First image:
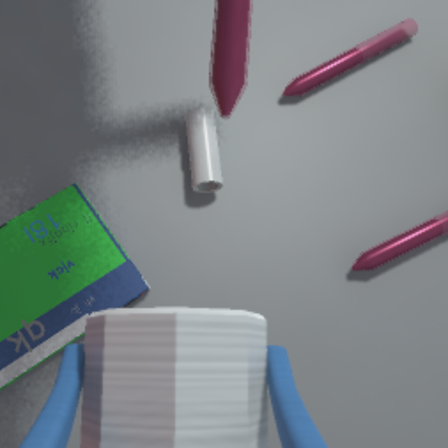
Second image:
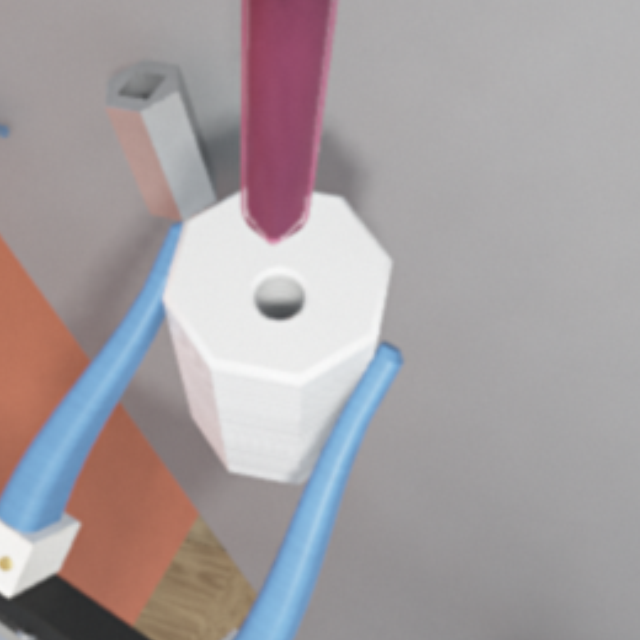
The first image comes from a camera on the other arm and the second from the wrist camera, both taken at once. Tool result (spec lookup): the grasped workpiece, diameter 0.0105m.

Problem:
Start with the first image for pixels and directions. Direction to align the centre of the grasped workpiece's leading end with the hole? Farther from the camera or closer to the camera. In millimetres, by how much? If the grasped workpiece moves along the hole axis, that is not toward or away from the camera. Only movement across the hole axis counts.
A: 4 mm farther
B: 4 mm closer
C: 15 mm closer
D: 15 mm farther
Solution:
D
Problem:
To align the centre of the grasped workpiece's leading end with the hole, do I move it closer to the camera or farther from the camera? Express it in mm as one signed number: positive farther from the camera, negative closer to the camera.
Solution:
15
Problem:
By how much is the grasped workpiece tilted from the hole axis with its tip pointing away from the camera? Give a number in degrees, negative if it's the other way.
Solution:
1
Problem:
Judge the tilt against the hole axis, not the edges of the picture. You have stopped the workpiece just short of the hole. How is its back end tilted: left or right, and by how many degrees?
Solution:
Right, 4°
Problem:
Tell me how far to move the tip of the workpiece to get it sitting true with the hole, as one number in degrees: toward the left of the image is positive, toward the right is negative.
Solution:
-4°
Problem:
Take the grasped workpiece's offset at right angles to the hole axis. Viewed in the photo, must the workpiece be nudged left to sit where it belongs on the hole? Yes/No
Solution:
Yes
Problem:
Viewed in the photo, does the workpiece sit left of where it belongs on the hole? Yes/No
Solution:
No
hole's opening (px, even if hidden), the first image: (186, 313)
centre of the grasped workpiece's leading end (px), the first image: (225, 117)
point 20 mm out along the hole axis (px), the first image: (186, 240)
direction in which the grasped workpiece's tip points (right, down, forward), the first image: [-0.08, 0.97, -0.21]
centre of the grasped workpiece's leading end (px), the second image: (273, 238)
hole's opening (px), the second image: (279, 294)
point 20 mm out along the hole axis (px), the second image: (278, 243)
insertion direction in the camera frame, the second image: [-0.03, 0.31, 0.95]
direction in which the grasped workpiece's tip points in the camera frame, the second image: [-0.08, 0.25, 0.97]
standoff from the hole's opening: 51 mm
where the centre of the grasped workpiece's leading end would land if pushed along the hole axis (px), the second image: (277, 371)
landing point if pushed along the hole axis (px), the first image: (226, 309)
